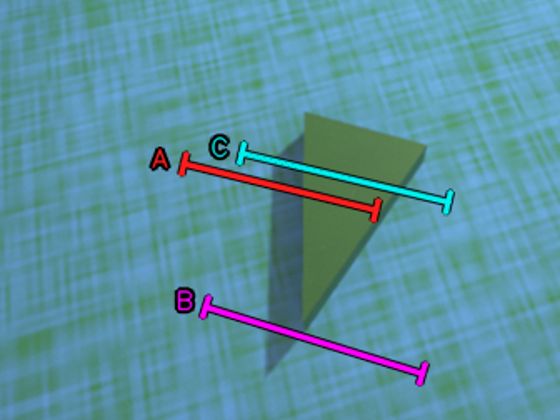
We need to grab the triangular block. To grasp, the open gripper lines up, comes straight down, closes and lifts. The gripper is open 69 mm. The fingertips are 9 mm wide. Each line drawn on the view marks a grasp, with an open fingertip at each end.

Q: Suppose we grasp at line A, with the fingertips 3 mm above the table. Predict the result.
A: A finger hits the triangular block on the way in.
